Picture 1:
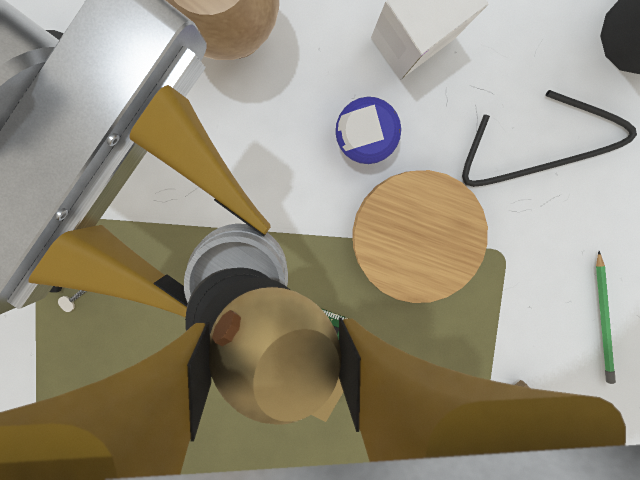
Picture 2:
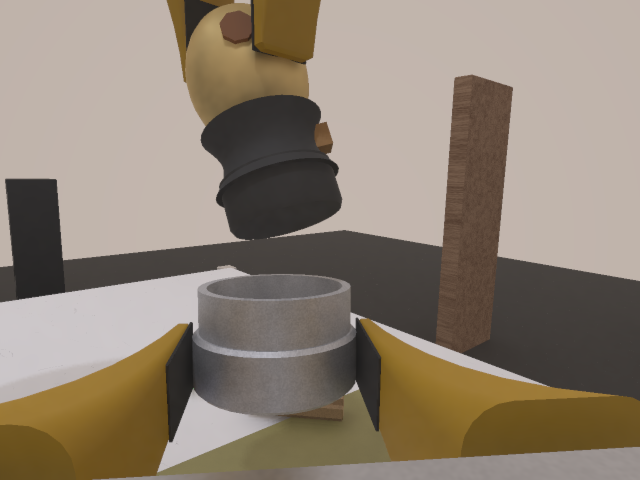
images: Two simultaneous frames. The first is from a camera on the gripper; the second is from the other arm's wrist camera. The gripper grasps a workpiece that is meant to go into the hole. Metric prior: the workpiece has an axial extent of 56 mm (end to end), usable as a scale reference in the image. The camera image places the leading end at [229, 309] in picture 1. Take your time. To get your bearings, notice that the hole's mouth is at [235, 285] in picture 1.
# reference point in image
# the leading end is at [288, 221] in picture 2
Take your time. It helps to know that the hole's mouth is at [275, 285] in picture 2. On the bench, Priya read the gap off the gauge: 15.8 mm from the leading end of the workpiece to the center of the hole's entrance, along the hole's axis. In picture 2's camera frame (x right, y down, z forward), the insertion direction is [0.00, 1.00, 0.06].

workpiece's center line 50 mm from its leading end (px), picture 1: [288, 365]
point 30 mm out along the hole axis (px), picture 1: [226, 313]
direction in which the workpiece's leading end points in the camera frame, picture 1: [-0.46, -0.11, 0.88]
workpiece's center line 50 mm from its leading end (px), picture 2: [239, 50]
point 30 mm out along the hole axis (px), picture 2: [274, 164]
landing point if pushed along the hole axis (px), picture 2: [288, 283]
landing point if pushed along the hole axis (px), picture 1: [233, 295]

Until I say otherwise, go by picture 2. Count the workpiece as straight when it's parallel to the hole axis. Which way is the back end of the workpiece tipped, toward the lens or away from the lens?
Away from the lens

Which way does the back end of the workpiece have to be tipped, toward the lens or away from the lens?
Toward the lens

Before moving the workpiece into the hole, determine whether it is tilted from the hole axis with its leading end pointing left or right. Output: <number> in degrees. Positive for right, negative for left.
14.9

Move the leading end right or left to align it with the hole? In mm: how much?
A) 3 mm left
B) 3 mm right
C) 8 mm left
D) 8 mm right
A

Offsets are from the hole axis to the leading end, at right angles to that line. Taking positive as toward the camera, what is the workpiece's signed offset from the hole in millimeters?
-2 mm

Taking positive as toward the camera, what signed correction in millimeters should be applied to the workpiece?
+2 mm

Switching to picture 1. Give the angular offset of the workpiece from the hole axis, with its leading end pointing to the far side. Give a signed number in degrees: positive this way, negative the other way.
9.4

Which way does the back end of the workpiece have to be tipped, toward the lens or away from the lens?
Away from the lens

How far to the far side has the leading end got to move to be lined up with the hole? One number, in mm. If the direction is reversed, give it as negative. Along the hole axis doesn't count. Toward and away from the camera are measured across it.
-4

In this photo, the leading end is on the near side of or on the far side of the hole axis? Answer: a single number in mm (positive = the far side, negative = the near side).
4
